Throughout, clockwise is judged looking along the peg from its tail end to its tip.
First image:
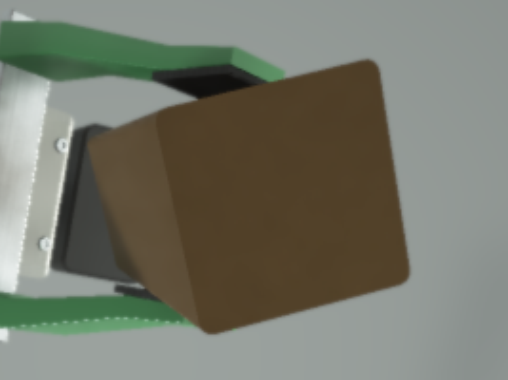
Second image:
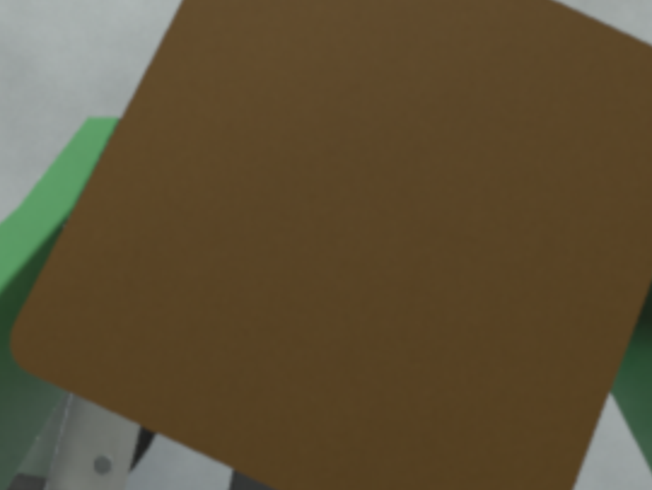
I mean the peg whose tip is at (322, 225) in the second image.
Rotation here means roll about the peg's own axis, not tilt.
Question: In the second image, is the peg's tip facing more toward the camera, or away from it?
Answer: Away
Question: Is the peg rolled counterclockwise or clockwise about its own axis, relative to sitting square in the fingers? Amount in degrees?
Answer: 24° clockwise
